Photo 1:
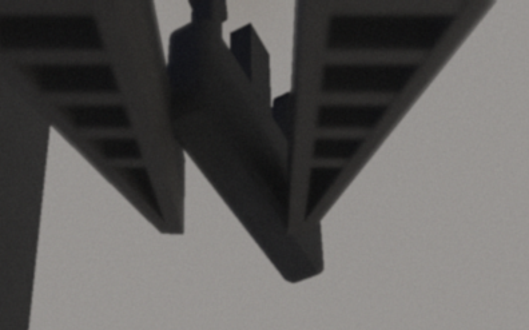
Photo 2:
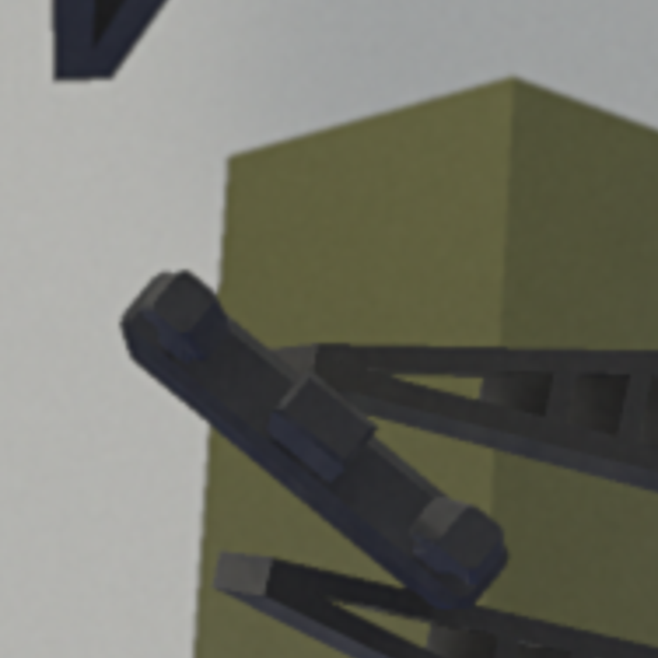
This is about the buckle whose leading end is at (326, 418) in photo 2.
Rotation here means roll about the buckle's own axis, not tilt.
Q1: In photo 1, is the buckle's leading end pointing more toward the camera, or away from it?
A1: away
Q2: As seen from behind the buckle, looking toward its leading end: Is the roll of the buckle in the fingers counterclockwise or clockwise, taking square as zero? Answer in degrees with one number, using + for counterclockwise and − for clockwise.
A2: 28
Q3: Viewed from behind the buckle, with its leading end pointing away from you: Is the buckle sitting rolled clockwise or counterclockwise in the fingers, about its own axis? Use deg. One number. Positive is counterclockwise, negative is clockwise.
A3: 28
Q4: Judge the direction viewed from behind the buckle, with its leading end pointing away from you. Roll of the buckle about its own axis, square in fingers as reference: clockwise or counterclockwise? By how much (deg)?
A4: counterclockwise, 28 degrees
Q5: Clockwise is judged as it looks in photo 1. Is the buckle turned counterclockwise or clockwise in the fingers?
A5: counterclockwise
